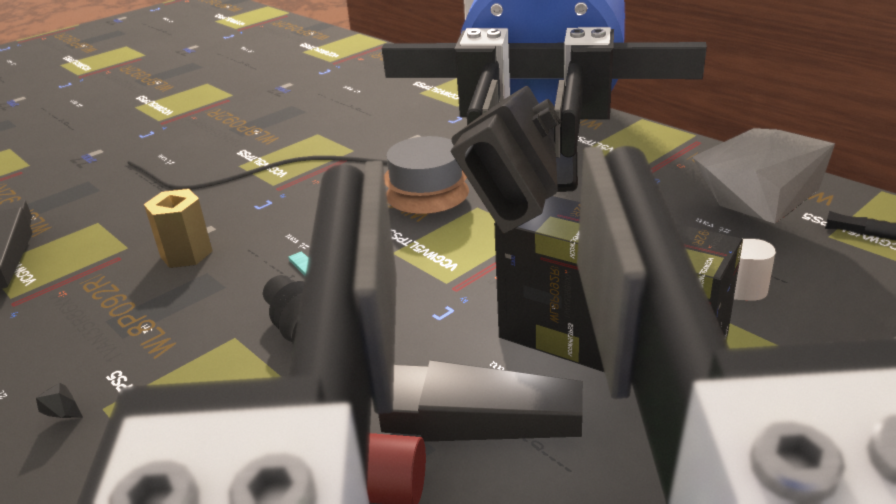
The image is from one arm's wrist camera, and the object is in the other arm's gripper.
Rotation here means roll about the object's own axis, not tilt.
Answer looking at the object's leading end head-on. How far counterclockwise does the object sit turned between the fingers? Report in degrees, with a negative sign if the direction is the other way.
31.5
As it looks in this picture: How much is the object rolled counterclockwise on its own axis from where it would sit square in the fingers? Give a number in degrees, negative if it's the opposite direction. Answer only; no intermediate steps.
31.5
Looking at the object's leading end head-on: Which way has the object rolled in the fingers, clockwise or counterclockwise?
counterclockwise
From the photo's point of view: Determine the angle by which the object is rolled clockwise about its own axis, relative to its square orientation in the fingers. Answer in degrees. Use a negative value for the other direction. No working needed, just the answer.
-31.5
